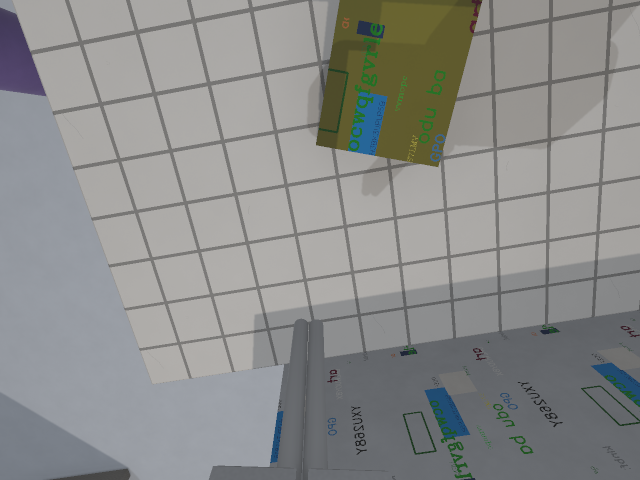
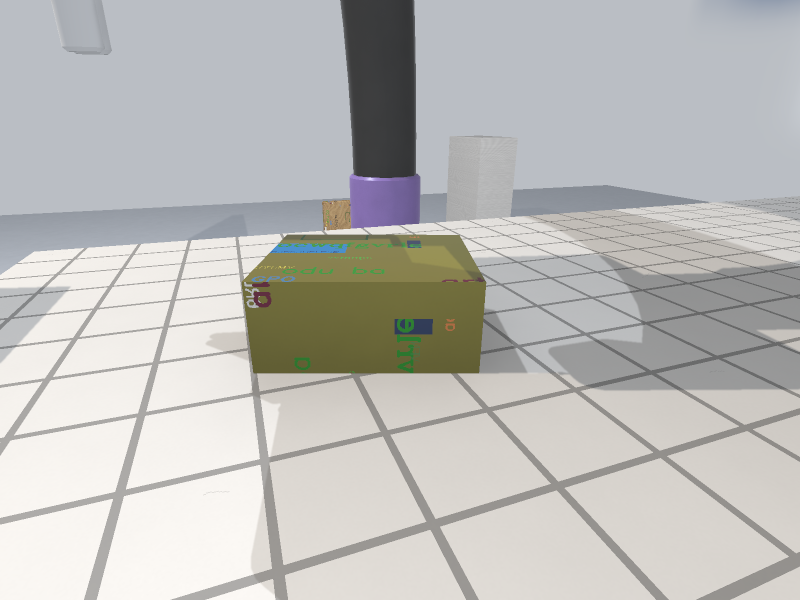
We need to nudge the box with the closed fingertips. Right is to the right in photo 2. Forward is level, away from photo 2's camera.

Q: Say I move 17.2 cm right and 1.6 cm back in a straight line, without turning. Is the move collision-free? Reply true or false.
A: true
